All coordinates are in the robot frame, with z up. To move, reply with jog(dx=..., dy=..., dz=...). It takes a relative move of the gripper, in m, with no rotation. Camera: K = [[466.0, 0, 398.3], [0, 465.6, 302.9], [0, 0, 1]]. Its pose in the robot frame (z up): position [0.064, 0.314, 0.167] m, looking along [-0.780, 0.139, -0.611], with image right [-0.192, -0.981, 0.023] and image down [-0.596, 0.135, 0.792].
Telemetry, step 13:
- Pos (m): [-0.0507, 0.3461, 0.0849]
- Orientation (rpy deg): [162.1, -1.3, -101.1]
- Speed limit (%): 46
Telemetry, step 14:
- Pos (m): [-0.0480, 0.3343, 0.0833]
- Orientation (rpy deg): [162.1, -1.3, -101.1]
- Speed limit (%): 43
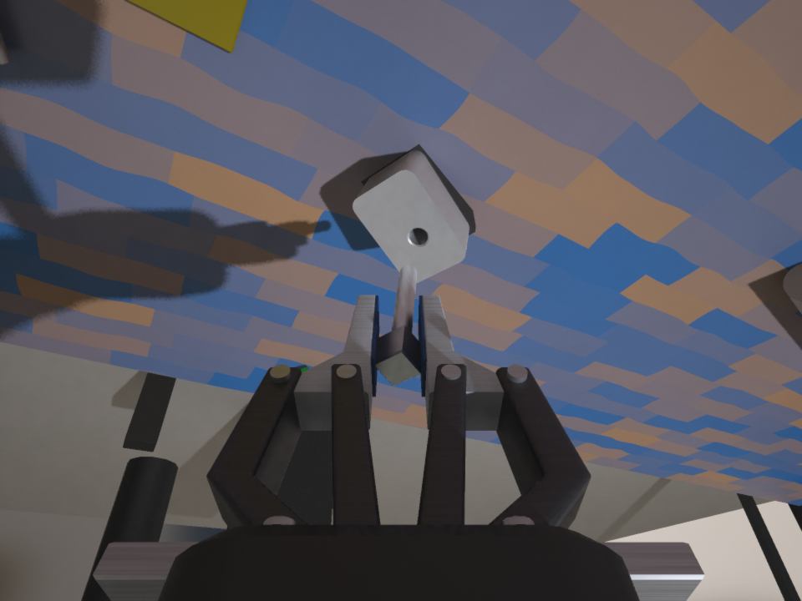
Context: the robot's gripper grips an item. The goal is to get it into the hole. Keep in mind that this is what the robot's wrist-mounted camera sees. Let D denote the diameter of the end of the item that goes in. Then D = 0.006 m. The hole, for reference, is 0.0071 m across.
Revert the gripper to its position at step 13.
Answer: jog(dx=-0.0027, dy=0.0118, dz=0.0016)
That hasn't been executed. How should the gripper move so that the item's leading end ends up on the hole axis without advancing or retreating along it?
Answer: jog(dx=0.0028, dy=-0.0007, dz=-0.0009)
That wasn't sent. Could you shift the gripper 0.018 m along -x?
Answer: jog(dx=-0.0180, dy=0.0000, dz=0.0000)
